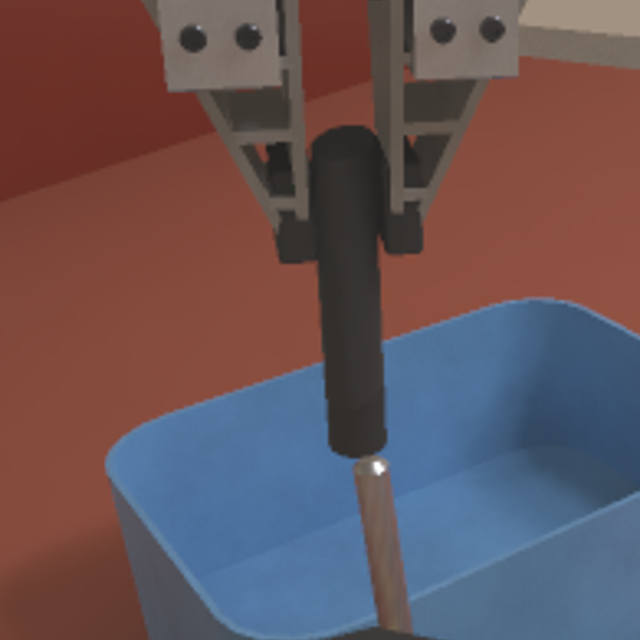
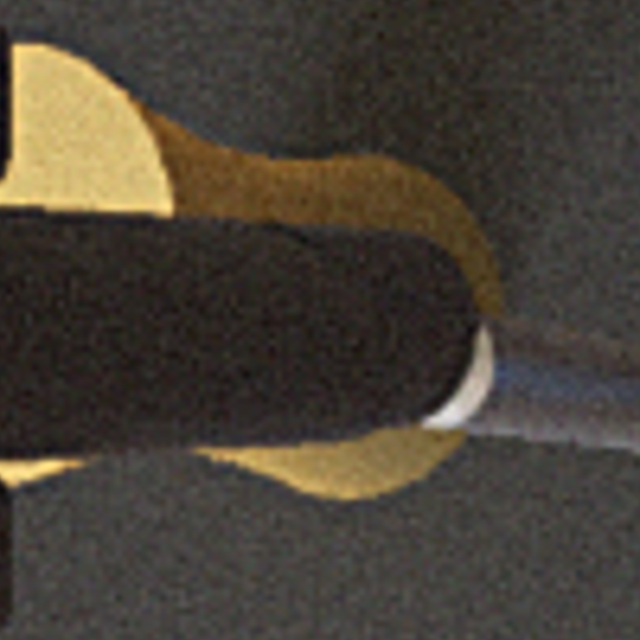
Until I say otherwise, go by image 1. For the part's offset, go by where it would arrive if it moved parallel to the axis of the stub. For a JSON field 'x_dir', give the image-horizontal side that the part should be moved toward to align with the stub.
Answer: right
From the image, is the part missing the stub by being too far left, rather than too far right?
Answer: Yes
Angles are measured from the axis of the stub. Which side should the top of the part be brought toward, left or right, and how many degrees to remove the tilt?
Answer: Left, 5°
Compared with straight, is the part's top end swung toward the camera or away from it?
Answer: The top end is swung toward the camera.
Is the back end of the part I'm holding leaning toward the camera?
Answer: Yes.
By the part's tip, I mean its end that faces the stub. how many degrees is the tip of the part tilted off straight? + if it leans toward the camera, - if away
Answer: -4°
